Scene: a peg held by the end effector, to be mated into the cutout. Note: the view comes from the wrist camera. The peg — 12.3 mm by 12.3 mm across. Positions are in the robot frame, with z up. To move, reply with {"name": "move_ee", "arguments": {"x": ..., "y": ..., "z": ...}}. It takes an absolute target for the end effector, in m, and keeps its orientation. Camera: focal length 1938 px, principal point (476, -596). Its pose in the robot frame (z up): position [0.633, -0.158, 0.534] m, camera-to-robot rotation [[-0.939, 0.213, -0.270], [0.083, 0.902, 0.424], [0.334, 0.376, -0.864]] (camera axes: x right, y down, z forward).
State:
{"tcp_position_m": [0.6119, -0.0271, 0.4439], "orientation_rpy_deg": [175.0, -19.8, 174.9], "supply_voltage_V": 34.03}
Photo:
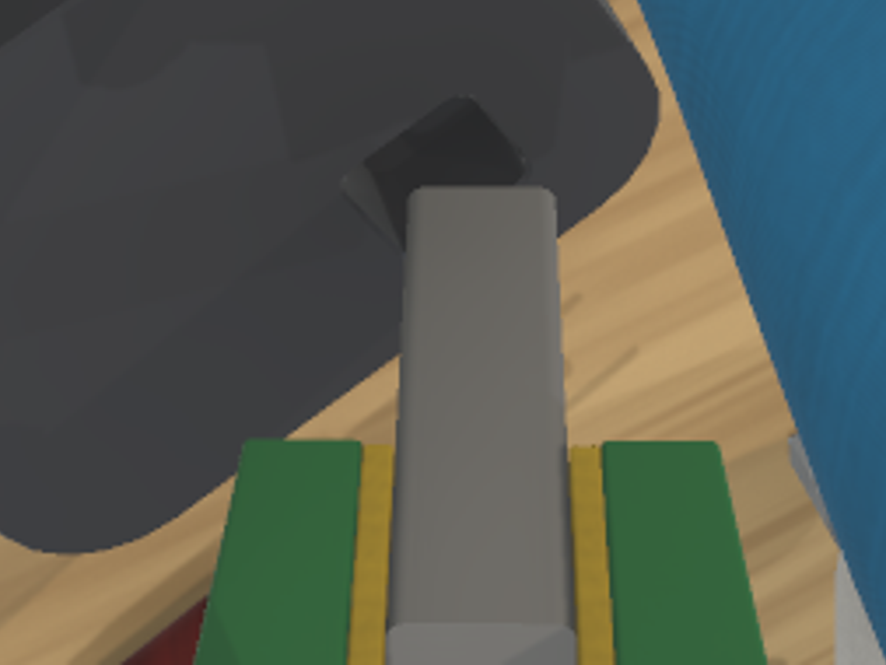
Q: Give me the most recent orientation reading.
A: [175.0, -19.8, 174.9]
